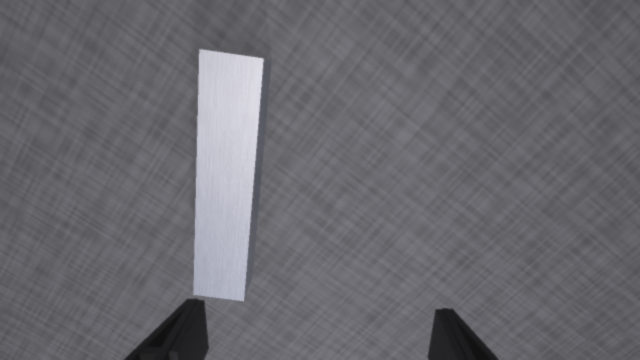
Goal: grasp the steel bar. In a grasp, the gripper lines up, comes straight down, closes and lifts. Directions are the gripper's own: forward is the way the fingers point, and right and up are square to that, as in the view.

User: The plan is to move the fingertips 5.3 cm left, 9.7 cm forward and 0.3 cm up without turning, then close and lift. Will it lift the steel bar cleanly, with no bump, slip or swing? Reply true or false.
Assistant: true

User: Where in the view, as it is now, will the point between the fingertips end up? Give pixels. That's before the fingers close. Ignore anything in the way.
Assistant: (224, 189)

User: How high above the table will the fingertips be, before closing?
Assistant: 0.9 cm

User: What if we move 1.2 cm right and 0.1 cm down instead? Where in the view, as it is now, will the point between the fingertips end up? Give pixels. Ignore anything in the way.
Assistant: (362, 332)

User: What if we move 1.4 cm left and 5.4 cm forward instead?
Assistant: (288, 232)
